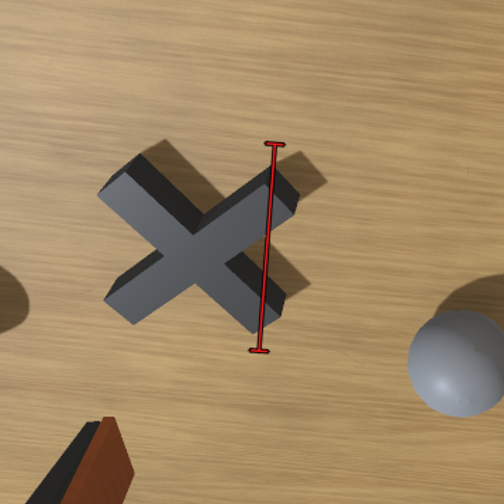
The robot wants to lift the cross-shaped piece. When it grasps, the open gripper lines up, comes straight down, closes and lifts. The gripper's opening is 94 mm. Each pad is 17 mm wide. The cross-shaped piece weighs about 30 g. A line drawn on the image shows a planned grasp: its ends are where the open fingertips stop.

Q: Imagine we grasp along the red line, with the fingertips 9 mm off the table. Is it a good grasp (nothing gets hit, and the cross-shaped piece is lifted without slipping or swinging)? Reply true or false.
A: true
